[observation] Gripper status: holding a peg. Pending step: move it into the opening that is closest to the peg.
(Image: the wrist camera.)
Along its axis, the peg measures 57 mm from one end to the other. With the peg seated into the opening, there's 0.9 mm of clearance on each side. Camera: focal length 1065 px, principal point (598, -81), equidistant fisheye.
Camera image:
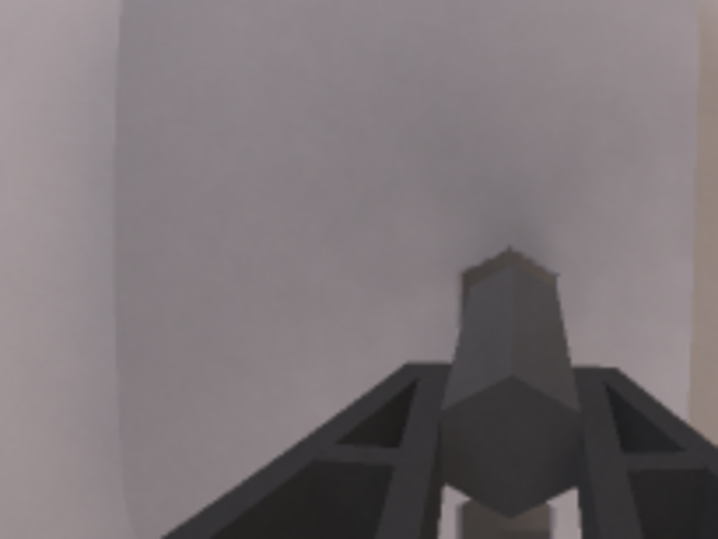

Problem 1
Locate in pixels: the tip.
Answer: (513, 312)
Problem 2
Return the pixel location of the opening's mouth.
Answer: (508, 302)
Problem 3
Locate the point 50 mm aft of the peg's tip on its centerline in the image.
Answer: (511, 424)
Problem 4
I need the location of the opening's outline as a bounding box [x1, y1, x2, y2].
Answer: [460, 252, 557, 352]
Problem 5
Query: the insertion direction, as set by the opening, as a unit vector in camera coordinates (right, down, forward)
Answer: [-0.07, 0.15, 0.99]
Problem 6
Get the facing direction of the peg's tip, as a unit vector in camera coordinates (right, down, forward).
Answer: [-0.07, 0.15, 0.99]
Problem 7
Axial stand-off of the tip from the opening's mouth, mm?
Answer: Unclear when looking along the axis: probably 0 to 17 mm. A look from the side would settle it.
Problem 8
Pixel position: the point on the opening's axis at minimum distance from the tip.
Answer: (508, 313)
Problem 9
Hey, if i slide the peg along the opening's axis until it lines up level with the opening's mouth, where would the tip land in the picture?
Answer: (513, 302)
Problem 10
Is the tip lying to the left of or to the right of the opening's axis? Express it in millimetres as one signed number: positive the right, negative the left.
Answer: 0.7
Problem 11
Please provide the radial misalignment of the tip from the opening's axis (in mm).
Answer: 0.7 mm
